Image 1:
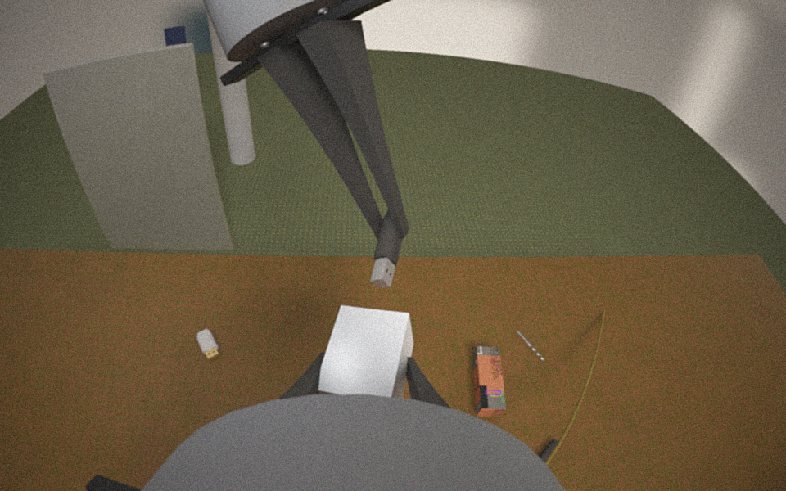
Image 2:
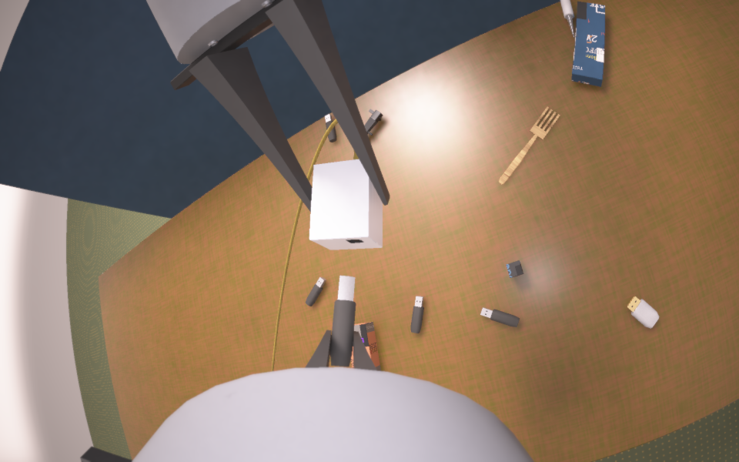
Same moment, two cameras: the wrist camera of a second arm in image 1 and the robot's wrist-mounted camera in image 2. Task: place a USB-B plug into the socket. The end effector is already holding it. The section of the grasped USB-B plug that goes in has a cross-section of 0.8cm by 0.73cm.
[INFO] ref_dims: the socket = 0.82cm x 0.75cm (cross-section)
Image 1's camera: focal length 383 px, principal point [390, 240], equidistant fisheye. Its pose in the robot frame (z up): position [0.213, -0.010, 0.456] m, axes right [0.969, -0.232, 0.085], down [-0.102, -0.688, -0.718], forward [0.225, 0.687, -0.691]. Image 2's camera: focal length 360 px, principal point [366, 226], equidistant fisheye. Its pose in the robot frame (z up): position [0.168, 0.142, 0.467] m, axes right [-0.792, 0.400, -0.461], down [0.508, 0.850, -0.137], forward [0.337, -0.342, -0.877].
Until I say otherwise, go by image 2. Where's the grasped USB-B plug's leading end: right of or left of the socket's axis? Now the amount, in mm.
Left, 3.5 mm
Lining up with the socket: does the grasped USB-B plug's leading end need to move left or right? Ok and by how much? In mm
Right, 3.5 mm
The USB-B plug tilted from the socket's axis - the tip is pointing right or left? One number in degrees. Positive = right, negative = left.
+4
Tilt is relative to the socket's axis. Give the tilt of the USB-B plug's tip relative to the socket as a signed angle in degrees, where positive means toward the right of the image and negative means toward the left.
+4°
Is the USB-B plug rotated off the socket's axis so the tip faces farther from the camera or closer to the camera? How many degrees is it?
Farther, 8 degrees
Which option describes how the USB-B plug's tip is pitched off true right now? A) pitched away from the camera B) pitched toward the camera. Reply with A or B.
A
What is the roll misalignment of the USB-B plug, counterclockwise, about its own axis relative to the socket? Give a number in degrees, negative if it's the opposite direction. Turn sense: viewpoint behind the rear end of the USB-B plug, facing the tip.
-20
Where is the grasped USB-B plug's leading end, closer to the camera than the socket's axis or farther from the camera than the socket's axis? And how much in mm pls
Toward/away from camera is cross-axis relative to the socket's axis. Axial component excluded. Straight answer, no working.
0.0 mm
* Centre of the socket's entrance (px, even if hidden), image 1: [364, 317]
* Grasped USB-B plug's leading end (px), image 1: [379, 283]
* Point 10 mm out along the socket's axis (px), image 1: [369, 298]
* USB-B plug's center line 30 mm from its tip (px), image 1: [392, 231]
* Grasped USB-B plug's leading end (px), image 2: [347, 277]
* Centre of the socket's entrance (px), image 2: [355, 241]
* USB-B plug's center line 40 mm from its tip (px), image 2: [340, 360]
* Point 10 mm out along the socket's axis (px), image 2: [354, 261]
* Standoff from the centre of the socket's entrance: 18.2 mm
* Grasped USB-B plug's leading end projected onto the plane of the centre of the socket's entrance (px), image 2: [348, 241]
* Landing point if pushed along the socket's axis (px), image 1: [370, 316]
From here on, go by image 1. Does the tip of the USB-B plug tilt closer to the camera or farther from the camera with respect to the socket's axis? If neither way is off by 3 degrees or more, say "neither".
Farther
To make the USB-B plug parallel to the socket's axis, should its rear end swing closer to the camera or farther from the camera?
Farther
